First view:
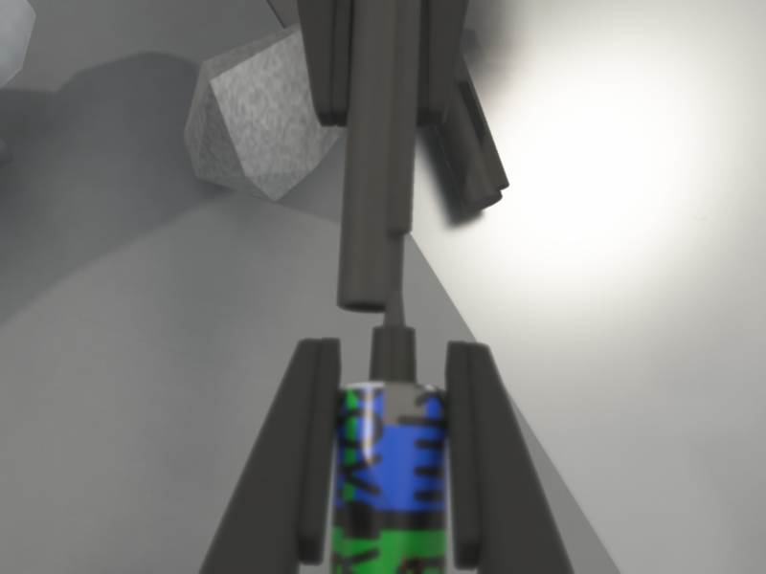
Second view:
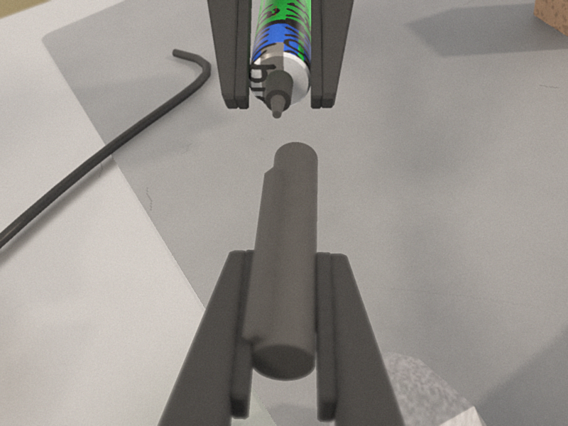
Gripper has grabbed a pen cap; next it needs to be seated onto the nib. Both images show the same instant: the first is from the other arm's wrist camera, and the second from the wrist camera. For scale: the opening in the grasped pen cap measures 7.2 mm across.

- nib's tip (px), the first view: (394, 291)
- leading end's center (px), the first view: (368, 307)
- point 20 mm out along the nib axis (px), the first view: (398, 148)
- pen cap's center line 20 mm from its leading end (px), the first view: (375, 176)
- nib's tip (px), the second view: (276, 114)
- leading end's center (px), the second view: (296, 159)
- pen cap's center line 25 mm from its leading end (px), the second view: (290, 241)
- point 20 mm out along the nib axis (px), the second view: (271, 179)
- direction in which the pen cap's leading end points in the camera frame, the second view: [0.05, -0.66, 0.75]
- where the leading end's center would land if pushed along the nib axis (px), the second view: (296, 158)
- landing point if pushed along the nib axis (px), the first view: (368, 309)
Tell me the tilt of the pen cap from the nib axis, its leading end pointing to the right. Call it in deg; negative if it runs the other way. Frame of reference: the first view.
-1
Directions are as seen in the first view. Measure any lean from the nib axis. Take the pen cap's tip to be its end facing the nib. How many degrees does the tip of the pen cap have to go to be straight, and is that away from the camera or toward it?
2°, toward the camera
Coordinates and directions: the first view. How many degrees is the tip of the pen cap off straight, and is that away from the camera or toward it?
2°, away from the camera
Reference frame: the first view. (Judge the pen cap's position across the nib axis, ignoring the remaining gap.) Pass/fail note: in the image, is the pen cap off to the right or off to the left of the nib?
Off to the left
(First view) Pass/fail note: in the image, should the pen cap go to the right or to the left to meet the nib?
To the right
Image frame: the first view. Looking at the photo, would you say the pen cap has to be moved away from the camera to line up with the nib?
No
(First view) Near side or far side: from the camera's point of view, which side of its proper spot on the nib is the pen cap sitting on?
Far side
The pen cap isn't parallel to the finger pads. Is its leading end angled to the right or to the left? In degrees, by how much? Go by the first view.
2° left
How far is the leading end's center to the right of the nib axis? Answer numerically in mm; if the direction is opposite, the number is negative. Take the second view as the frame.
+4
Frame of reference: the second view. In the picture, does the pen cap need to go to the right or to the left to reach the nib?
It needs to go to the left.
